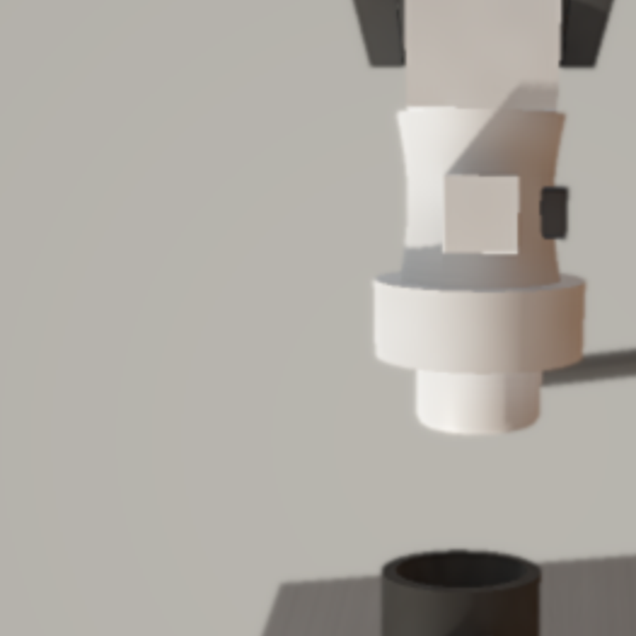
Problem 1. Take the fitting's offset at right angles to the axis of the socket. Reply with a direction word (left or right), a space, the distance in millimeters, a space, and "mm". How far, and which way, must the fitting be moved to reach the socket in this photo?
left 2 mm
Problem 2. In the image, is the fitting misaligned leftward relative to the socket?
No
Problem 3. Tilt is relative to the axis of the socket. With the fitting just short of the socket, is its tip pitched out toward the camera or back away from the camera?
Back away from the camera
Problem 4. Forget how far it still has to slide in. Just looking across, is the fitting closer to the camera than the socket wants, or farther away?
farther away
